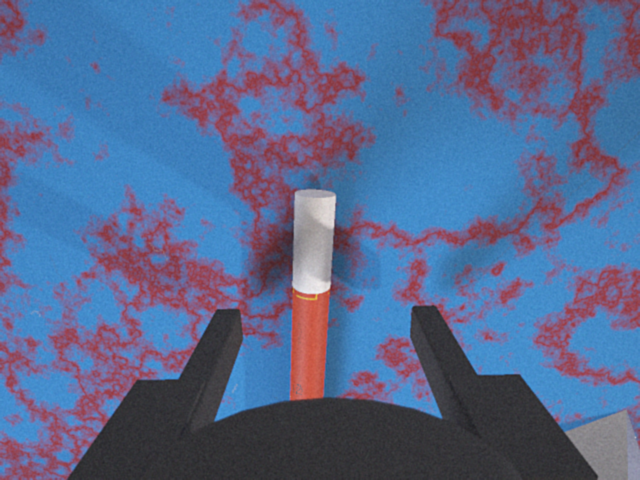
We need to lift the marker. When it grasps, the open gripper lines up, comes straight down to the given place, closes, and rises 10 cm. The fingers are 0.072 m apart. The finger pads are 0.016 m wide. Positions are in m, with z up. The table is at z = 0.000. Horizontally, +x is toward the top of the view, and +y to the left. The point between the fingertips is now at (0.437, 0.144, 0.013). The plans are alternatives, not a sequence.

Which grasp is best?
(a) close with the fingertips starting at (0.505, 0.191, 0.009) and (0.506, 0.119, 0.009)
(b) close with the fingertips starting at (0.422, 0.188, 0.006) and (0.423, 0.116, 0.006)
(b)
